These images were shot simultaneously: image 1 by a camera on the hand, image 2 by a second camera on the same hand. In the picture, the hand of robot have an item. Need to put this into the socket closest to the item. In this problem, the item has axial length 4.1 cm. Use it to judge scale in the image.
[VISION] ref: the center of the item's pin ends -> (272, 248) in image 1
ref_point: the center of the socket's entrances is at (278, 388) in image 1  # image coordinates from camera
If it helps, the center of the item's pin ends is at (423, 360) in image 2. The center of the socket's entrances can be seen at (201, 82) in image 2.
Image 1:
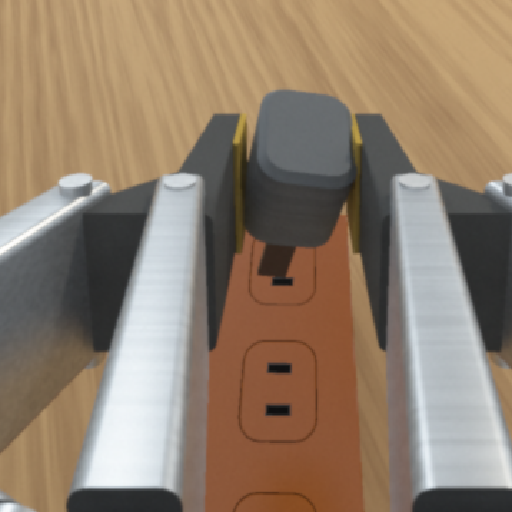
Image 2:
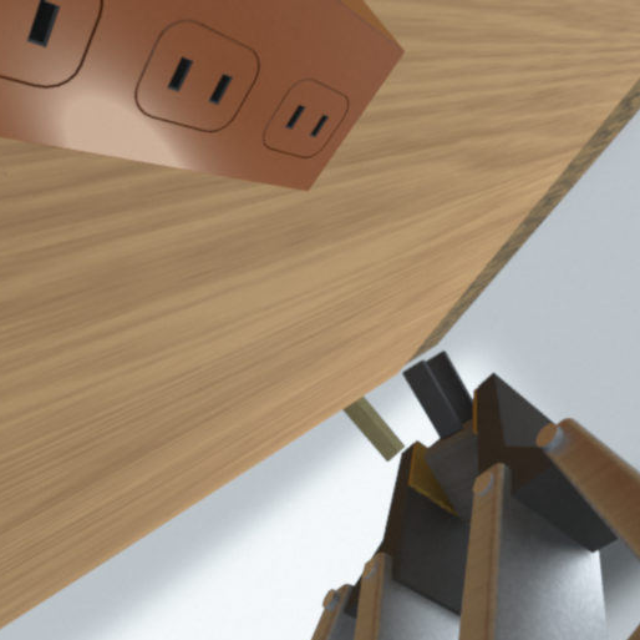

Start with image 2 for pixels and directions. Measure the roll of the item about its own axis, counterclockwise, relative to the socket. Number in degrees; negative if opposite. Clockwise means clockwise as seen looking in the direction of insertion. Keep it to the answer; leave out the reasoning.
+1

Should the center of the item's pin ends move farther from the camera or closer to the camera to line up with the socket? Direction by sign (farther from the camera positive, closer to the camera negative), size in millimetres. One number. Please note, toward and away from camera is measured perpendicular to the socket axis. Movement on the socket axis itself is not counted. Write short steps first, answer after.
Image 2: tip at (423, 360), socket at (201, 82)
Image 1: tip at (272, 248), socket at (278, 388)
Let g be the gap along the axis, d the offset away from image 2's camera, and s the offset to the right in image 2
s ≈ -1.9 mm
In image 2 it looks 66.4 mm out along the axis: 0.78 g + 0.62 d = 66.4
In image 1 it looks 28.0 mm out along the axis: 0.36 g + 0.81 d + 0.46 s = 28.0
Solving: g = 87.8 mm, d = -3.4 mm
=> +3.4

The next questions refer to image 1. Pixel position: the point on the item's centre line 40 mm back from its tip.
(308, 132)

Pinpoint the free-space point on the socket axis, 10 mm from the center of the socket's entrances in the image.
(278, 375)

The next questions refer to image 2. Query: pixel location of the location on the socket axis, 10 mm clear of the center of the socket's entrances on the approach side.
(228, 114)

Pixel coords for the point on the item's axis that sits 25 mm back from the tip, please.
(474, 448)

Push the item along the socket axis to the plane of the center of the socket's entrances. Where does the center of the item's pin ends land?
(188, 79)

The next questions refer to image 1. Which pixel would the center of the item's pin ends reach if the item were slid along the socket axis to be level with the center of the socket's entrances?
(279, 401)
